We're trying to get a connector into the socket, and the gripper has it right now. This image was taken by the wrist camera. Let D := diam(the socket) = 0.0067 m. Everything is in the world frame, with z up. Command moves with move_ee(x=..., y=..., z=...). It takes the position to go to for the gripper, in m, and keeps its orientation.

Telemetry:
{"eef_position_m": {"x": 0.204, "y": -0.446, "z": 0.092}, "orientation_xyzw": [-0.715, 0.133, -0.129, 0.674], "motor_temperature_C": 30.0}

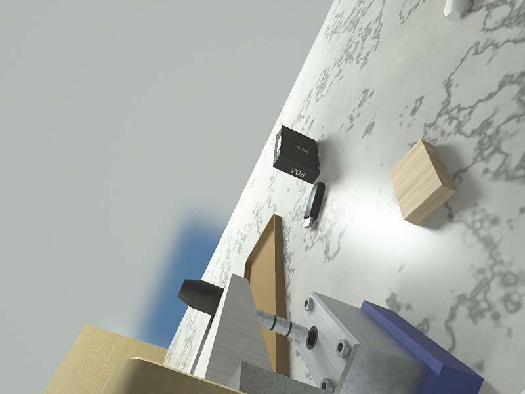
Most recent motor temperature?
30.0 C

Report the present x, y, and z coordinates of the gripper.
{"x": 0.204, "y": -0.446, "z": 0.092}

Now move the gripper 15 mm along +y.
move_ee(x=0.204, y=-0.431, z=0.092)
